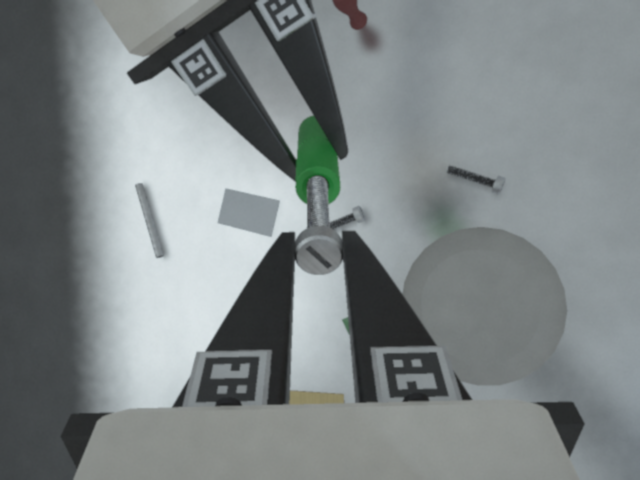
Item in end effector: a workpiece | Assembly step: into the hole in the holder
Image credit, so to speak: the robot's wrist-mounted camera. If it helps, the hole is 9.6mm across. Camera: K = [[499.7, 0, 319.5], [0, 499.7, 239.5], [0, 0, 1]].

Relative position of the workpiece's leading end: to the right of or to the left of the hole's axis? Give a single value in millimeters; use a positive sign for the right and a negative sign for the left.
0
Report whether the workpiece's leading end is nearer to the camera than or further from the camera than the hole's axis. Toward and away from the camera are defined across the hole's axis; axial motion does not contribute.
Nearer
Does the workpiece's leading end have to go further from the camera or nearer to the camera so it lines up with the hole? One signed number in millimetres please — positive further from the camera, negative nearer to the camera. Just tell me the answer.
+6
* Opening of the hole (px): (318, 187)
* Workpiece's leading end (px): (317, 184)
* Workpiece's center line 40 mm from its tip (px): (318, 242)
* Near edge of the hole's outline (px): (317, 177)
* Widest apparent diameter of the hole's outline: 23 px
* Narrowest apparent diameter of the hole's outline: 21 px
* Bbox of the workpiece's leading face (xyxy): [307, 175, 327, 193]
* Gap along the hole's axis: 9 mm
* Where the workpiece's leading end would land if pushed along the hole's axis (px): (317, 174)
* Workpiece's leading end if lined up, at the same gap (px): (318, 198)
